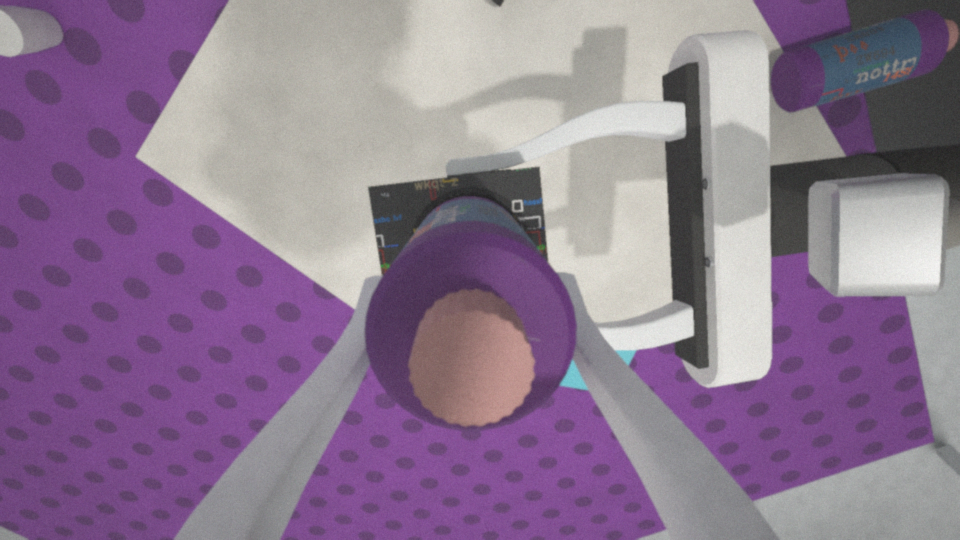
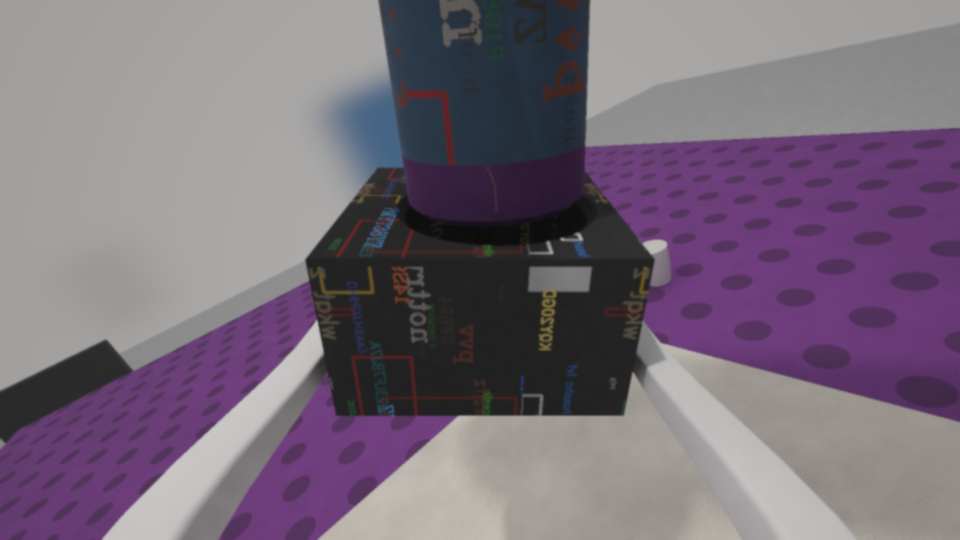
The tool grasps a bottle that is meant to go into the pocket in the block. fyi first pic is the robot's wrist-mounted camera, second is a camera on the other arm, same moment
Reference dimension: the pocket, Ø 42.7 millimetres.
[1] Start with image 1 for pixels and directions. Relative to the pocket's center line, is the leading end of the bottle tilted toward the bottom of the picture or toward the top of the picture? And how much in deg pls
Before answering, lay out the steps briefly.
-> Leading end at (469, 250)
50 mm back along its center line: (470, 287)
If it were straight, that would be at (469, 273)
The difference has a component of 13.9 px toward the bottom of the picture
At about 3.73 px/mm, that's 13.9 / 3.73 = 3.7 mm
Its back end leans asin(3.7 / 50) = 4° that way, so its leading end points toward the top of the picture
=> up, 4°
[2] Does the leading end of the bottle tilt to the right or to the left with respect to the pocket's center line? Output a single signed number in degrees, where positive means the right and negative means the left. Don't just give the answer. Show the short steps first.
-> Leading end at (469, 250)
50 mm back along its center line: (470, 287)
If it were straight, that would be at (469, 273)
The difference has a component of 0.4 px to the right
At about 3.79 px/mm, that's 0.4 / 3.79 = 0.1 mm
Its back end leans asin(0.1 / 50) = 0° that way
=> 0
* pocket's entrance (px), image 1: (471, 250)
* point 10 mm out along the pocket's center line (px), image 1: (471, 253)
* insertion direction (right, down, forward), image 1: [-0.02, -0.16, 0.99]
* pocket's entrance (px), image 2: (495, 205)
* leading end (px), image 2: (495, 198)
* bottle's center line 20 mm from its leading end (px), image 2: (490, 109)
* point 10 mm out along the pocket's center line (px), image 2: (496, 162)
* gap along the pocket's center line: 1.5 mm
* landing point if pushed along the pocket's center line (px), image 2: (495, 204)
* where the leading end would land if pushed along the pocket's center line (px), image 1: (469, 250)
